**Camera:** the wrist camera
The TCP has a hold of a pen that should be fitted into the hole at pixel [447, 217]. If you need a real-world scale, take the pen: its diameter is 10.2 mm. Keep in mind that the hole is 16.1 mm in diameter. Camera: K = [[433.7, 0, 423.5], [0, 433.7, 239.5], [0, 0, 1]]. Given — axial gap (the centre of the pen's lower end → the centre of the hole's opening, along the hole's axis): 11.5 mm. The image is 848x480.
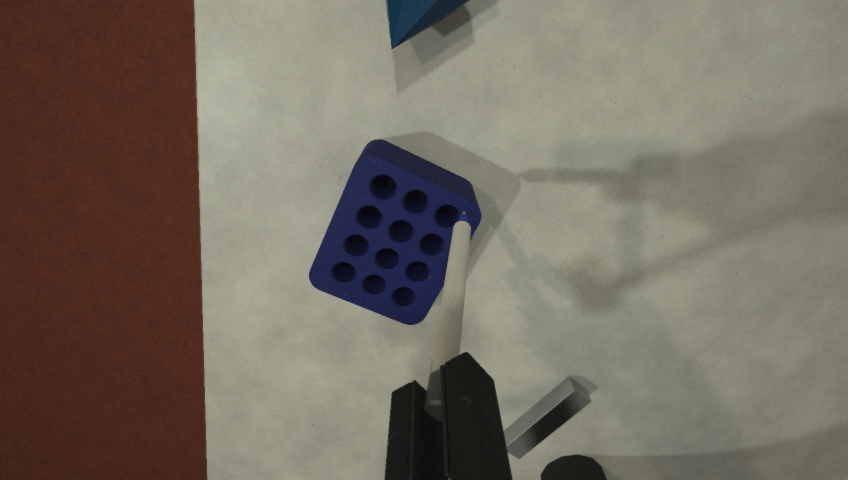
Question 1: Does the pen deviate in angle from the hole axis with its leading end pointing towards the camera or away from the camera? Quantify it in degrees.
5° towards

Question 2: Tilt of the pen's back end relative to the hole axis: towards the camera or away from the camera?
away

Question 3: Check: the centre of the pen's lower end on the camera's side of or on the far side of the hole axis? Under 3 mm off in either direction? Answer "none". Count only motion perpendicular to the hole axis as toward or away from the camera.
camera's side

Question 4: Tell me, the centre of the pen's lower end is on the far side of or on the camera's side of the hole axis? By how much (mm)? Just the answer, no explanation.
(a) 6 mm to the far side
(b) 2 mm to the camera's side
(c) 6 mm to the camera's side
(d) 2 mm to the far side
c

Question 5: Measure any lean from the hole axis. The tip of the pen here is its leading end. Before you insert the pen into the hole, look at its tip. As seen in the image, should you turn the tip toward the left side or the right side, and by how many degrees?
The left side, 9 degrees

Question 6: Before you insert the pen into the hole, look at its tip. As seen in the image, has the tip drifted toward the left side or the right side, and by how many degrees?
The right side, 9 degrees

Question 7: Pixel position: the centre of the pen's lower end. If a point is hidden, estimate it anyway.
(464, 212)

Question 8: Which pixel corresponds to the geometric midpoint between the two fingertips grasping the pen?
(442, 387)

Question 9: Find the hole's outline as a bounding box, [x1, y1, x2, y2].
[435, 205, 459, 228]

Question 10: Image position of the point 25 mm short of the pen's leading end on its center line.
(461, 232)

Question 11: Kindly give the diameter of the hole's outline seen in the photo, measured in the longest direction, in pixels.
25

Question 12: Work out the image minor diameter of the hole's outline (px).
23

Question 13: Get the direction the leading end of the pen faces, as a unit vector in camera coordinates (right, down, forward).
[0.14, -0.51, 0.85]

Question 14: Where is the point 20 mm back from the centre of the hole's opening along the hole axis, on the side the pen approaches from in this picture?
(449, 229)

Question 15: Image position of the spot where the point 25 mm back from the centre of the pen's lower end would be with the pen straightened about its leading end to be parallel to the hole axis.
(467, 228)

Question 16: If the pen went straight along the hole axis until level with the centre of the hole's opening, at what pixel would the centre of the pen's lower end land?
(462, 205)

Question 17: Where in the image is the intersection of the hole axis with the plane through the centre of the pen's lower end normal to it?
(448, 223)

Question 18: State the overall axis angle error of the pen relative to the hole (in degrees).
10
